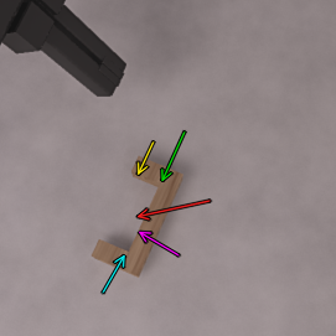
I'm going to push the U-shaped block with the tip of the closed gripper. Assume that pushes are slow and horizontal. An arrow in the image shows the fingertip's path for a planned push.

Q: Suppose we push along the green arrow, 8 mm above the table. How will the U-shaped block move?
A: It slides along with almost no turn.
